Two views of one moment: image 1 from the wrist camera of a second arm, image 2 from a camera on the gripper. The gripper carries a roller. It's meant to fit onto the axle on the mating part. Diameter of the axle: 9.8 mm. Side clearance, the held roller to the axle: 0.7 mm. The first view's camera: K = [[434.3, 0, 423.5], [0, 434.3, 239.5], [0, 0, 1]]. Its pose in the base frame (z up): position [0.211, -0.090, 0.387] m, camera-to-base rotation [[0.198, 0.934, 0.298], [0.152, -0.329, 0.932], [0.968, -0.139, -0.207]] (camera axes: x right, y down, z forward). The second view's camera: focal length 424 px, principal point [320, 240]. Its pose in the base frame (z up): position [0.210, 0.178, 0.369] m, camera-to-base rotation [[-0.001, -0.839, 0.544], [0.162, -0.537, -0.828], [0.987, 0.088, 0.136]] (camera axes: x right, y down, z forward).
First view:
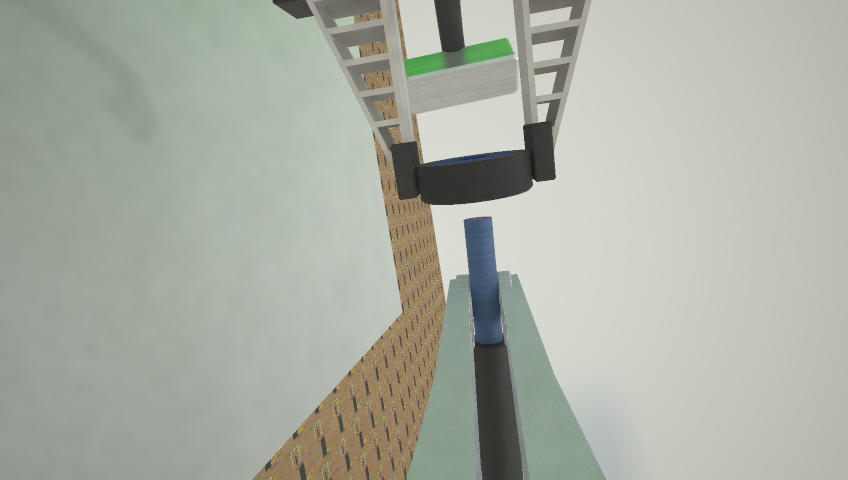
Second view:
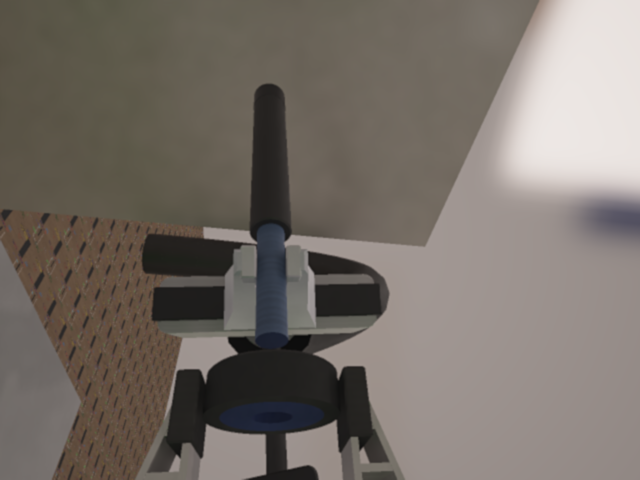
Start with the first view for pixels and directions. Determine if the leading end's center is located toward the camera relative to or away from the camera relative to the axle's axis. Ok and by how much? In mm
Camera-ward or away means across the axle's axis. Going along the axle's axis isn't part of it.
Toward, 4.0 mm

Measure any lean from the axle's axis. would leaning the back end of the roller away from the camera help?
yes

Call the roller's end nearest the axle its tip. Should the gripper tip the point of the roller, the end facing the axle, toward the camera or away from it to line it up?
Toward the camera
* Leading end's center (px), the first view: [476, 194]
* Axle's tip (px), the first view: [477, 218]
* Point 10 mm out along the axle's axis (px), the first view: [474, 189]
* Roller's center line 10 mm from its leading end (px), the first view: [472, 164]
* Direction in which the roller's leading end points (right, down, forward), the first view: [0.14, 0.96, 0.23]
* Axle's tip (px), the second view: [271, 340]
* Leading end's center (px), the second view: [273, 374]
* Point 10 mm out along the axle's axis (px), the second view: [272, 372]
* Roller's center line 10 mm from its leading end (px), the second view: [272, 410]
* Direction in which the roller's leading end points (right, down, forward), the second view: [-0.05, -0.79, 0.61]
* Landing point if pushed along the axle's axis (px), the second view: [272, 347]
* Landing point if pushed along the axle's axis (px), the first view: [478, 219]

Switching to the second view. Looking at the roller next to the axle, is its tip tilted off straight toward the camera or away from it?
Its tip is tilted off toward the camera.

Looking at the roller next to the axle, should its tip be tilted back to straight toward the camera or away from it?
Its tip should be tilted back away from the camera.

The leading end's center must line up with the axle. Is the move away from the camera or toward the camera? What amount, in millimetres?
Toward, 4.0 mm

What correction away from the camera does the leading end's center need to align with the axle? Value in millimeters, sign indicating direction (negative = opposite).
-4.0
